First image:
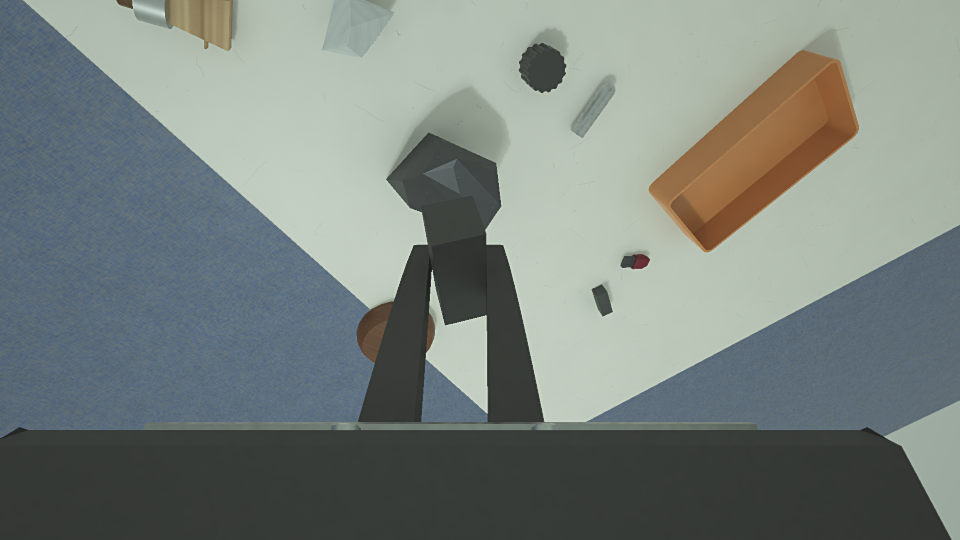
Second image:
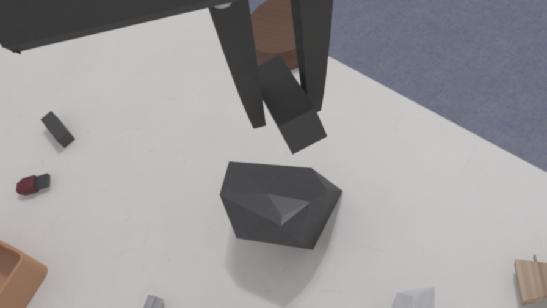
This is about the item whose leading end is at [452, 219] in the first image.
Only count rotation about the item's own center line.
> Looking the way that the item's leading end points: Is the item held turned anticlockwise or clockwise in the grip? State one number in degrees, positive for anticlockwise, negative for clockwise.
-15.2

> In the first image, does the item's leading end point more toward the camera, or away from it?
toward
